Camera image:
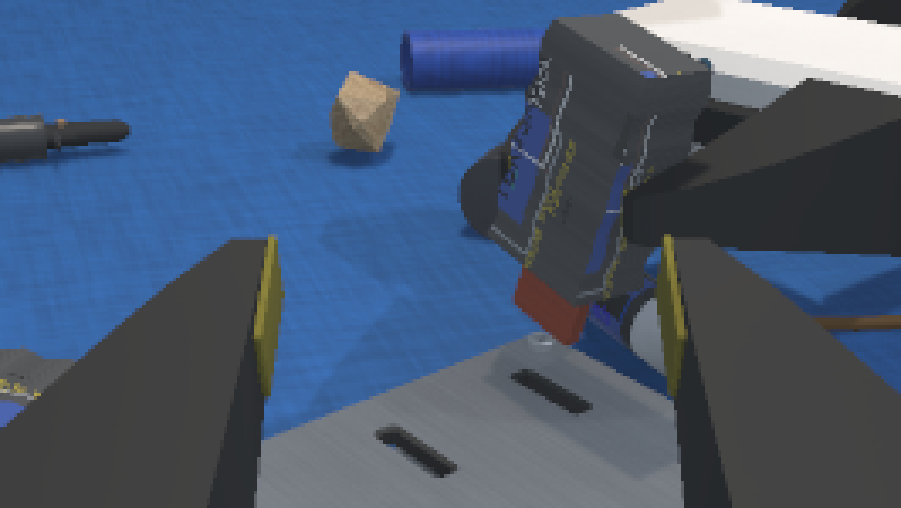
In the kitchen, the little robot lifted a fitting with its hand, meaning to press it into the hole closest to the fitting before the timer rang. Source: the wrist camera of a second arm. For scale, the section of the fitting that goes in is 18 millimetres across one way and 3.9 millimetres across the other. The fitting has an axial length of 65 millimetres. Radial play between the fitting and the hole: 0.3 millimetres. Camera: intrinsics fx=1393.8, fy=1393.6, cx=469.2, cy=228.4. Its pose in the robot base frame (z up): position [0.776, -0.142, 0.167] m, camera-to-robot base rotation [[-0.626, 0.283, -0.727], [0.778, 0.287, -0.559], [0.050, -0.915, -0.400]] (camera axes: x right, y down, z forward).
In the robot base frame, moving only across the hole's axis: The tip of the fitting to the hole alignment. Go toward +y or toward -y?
+y
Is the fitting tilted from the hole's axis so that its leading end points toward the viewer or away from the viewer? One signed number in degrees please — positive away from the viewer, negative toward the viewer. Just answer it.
5
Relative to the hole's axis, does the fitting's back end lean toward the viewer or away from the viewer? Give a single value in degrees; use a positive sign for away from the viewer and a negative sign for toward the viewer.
-5
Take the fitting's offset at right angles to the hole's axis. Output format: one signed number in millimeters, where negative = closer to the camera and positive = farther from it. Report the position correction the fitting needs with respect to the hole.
-7.0
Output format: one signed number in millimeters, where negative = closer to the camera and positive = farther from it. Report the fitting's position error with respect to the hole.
7.0
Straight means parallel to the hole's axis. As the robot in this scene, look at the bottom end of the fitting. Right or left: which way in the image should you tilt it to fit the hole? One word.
right
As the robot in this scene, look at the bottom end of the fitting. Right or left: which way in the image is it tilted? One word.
left
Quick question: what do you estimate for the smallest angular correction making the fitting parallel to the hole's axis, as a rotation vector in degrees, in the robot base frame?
[12, 2, 0]
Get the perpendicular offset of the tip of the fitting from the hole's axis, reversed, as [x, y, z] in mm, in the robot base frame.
[4.4, 6.0, 0.0]
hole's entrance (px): (550, 391)
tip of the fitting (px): (544, 322)
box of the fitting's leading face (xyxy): [512, 299, 577, 346]
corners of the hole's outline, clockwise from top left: (512, 376), (527, 370), (590, 406), (575, 413)
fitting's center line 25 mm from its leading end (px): (576, 221)
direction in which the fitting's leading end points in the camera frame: [-0.23, 0.85, 0.47]
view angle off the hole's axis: 60°
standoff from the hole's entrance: 12.4 mm
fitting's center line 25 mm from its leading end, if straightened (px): (553, 213)
